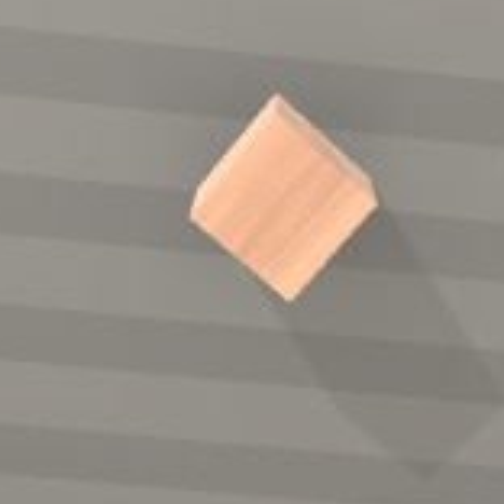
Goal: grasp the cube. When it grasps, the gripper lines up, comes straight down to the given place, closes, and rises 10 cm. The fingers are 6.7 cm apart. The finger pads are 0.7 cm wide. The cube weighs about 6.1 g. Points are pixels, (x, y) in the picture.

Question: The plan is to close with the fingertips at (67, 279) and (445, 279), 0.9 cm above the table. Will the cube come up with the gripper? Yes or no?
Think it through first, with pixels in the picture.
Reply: Way in: clear.
The fingers overlap it by 1.2 cm from their tips.
They meet a corner or a slope.
That's too steep for friction to hold.
Answer: No
